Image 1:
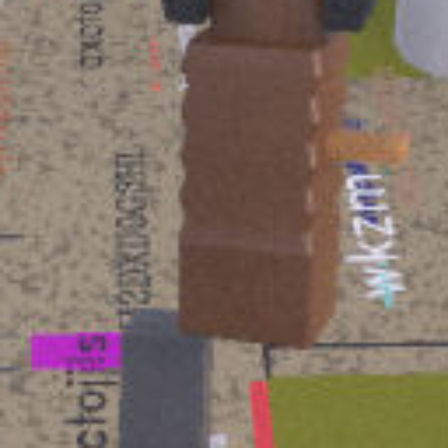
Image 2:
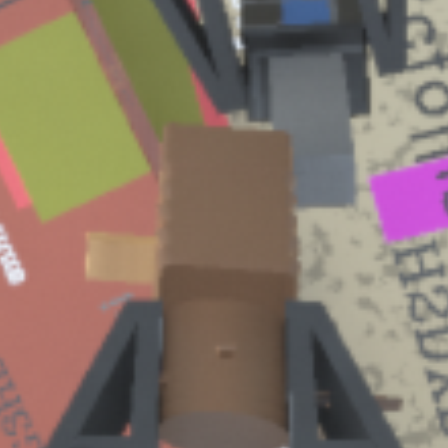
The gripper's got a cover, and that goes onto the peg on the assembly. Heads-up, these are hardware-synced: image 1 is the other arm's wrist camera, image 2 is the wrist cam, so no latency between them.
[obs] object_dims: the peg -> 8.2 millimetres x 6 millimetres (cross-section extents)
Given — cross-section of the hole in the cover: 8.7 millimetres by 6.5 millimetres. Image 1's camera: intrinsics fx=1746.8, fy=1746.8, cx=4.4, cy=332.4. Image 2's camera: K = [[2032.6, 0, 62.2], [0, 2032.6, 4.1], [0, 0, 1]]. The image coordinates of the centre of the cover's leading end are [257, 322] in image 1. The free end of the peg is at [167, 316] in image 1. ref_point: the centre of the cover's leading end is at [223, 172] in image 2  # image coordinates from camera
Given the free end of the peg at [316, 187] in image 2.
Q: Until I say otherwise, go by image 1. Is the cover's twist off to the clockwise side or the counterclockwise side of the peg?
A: clockwise

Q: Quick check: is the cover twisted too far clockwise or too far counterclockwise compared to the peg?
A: clockwise

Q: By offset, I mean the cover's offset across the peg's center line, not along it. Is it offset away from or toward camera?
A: Toward

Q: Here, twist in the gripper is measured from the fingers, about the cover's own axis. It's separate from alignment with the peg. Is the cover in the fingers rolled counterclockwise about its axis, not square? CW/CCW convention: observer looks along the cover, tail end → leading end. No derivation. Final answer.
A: No
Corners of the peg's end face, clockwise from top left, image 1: [141, 307], [201, 311], [194, 325], [133, 320]
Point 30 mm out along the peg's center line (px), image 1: [172, 12]
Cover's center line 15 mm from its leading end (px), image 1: [262, 170]
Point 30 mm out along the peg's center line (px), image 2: [330, 353]
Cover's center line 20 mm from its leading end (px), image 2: [223, 276]
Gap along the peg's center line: 1 mm
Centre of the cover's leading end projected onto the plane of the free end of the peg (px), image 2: [223, 166]
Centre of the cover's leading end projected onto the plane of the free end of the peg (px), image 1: [257, 335]

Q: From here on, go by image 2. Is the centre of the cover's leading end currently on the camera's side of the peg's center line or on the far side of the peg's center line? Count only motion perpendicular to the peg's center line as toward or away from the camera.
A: Camera's side

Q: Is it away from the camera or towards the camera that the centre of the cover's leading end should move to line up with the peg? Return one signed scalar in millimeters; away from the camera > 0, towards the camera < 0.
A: 3
